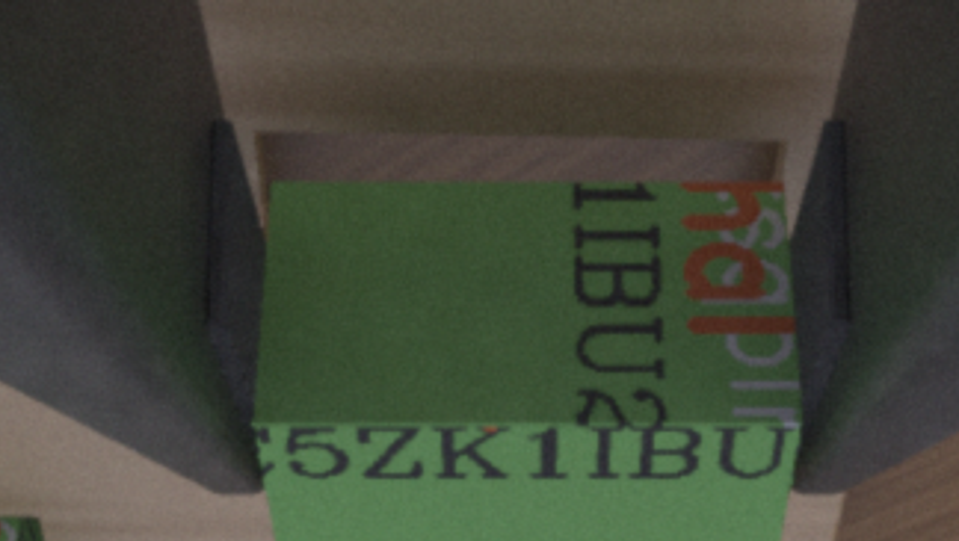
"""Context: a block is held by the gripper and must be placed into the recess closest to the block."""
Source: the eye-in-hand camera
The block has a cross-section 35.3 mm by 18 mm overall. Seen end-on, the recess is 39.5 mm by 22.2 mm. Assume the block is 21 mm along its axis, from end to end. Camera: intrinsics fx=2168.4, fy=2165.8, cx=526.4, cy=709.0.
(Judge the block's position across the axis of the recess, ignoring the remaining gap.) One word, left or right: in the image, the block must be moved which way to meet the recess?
left
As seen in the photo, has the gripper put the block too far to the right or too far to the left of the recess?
It has put it too far to the right.
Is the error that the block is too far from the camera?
No
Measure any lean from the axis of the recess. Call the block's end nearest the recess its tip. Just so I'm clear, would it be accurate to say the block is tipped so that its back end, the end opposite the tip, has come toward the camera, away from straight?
No
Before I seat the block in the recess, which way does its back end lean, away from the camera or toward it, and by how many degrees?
Away from the camera, by 5.0 degrees.
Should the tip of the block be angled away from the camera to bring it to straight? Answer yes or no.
yes
